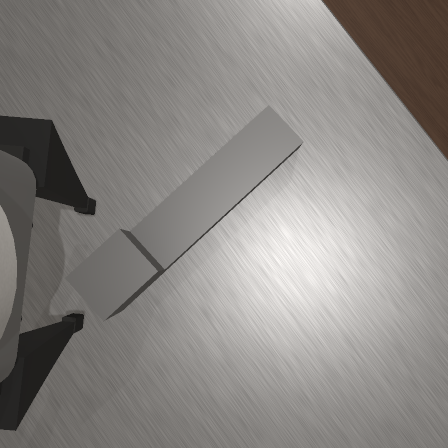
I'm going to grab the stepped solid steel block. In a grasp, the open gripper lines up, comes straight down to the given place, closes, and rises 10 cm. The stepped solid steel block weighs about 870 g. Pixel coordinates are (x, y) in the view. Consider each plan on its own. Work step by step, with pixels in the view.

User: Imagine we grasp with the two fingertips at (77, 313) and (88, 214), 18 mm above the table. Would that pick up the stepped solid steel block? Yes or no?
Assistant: Way in: clear.
The fingers overlap it by 25 mm from their tips.
They meet a corner or a slope.
That's too steep for friction to hold.
Answer: No

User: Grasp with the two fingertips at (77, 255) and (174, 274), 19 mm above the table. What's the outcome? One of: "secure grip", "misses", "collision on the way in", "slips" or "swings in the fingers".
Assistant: Way in: clear.
The fingers overlap it by 24 mm from their tips.
Width at the pads: 42 mm
Once gripped, the pads press on it about 20° from head-on.
Weight: about 870 g
Center of mass: (173, 227), 34 mm horizontally from the middle of where it's gripped
That's more twist than the pads can resist.
Answer: swings in the fingers
